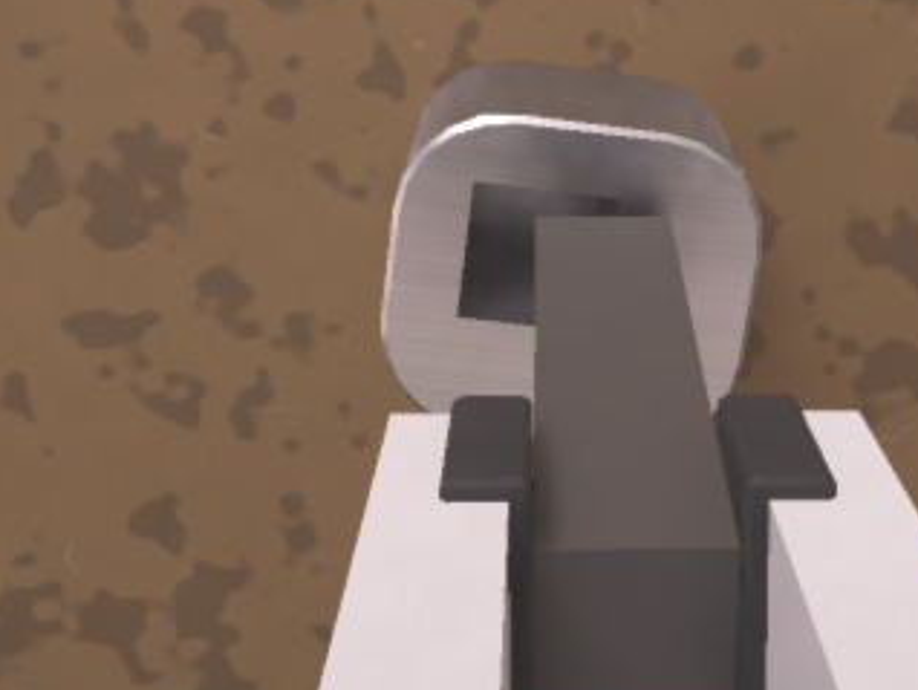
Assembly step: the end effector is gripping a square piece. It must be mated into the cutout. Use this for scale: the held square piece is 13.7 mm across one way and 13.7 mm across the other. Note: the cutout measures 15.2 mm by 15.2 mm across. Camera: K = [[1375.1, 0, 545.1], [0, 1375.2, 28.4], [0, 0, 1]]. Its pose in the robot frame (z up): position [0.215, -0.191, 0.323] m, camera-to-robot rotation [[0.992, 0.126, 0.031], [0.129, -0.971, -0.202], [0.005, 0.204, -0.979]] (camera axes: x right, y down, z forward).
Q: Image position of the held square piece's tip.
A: (602, 276)
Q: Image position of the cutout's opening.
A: (536, 258)
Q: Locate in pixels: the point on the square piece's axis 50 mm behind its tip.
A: (633, 612)
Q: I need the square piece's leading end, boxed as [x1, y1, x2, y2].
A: [536, 216, 670, 336]
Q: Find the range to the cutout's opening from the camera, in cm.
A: 14.6 cm
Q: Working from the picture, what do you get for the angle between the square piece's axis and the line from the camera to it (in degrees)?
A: 27°
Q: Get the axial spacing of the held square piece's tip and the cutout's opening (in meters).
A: 0.0023 m
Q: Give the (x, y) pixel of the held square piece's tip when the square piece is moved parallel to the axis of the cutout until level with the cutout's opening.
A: (601, 268)
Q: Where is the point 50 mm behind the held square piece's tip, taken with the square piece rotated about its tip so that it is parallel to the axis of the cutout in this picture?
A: (635, 556)
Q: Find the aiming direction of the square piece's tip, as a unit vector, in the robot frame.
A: [-0.01, 0.09, -1.00]
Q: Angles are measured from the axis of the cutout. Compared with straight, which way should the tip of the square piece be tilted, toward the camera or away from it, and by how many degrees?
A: Away from the camera, 5°
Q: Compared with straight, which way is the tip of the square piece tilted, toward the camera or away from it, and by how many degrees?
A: Toward the camera, 5°
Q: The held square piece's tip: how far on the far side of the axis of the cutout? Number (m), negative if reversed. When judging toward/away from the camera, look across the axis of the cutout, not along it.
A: 0.0015
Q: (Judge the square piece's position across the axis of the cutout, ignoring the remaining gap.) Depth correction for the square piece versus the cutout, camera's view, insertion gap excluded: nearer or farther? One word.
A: nearer
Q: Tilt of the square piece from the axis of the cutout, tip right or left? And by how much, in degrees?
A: 0°
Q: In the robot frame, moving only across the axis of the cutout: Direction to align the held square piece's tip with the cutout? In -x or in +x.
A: -x
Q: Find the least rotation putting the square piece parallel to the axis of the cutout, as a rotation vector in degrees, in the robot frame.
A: [-5, -1, 0]
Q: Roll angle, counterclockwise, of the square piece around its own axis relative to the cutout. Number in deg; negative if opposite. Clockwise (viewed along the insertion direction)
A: 8
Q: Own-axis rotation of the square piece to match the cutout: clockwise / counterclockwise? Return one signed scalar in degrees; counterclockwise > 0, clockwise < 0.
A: -8
